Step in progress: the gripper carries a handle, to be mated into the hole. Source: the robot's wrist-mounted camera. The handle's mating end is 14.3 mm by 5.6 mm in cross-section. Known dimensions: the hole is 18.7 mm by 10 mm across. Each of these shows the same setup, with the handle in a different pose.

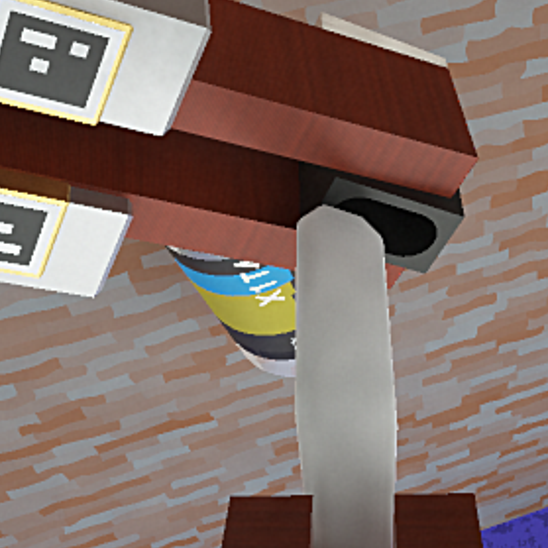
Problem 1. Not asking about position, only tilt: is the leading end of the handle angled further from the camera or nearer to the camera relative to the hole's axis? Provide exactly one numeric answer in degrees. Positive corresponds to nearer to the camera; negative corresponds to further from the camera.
-0.7

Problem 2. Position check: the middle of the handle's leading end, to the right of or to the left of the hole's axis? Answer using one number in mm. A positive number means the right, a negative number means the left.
-6.7

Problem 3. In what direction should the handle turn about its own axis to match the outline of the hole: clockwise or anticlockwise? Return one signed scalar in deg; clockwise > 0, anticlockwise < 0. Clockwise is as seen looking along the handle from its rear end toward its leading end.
-0.8

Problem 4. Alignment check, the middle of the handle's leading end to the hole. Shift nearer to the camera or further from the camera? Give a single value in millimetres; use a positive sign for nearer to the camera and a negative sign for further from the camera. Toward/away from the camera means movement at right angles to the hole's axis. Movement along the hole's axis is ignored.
-4.0

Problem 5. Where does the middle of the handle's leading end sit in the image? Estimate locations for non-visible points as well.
(339, 218)

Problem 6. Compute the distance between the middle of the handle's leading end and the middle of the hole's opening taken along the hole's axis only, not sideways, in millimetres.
1.2

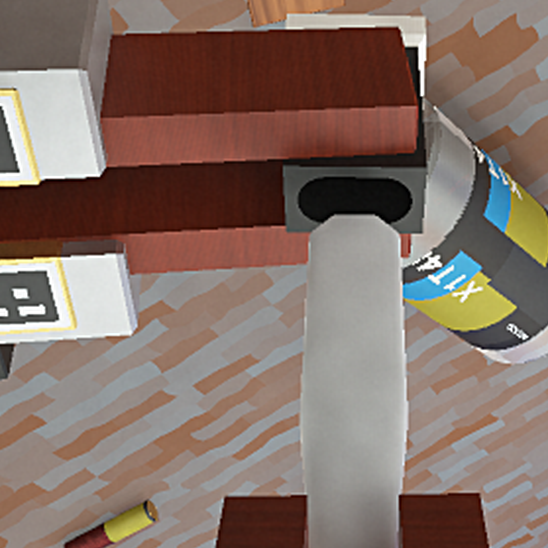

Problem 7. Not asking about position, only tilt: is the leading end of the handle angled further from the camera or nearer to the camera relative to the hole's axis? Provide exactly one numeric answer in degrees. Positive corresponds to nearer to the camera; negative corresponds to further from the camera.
0.0

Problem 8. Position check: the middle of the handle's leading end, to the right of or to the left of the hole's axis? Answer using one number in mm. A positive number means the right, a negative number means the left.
0.0

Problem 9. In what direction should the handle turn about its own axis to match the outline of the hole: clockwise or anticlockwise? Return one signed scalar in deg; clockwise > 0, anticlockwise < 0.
0.0

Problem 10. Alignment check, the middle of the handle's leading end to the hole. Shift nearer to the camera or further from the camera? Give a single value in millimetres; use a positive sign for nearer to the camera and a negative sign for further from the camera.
0.0

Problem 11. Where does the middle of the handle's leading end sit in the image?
(354, 222)

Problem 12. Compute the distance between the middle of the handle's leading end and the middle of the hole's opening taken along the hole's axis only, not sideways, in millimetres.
5.3

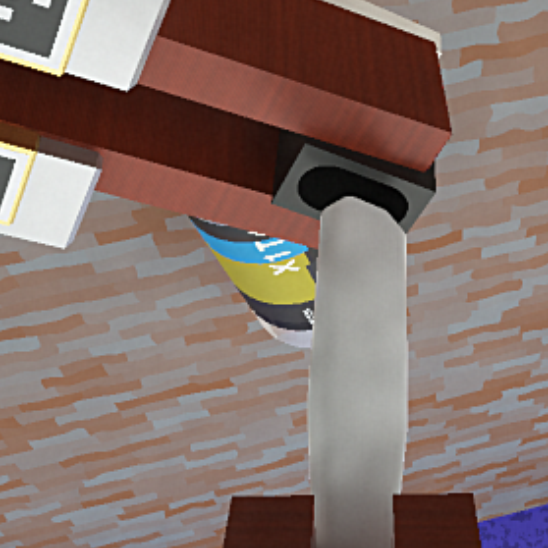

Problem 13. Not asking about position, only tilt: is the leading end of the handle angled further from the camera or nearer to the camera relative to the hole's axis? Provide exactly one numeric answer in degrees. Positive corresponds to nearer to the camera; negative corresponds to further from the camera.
-0.1

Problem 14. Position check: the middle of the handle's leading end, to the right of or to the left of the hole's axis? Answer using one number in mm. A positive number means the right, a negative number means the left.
1.8

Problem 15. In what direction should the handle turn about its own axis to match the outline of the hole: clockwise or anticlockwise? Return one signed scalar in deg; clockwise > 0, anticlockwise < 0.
-3.4

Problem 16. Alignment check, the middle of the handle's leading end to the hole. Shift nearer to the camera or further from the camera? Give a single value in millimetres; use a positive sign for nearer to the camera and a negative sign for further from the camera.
-1.9

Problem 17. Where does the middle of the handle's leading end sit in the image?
(364, 210)

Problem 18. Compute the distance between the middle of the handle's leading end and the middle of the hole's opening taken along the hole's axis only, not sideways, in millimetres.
4.8

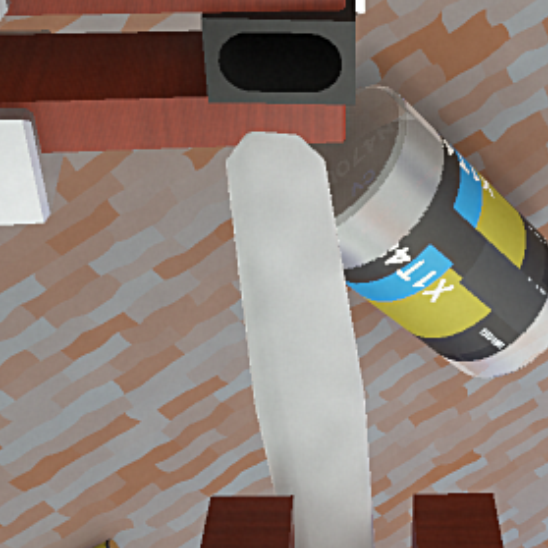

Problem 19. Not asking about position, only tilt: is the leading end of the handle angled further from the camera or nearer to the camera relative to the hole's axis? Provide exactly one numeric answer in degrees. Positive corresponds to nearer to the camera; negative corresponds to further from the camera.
23.1

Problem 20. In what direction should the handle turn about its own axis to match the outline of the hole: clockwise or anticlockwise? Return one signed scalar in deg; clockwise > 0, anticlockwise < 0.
-17.8

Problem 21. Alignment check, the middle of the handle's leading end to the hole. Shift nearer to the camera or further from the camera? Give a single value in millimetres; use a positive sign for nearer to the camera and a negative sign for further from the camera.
4.1

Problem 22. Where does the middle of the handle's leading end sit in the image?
(272, 139)

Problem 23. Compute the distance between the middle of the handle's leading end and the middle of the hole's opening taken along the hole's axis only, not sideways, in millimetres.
15.7
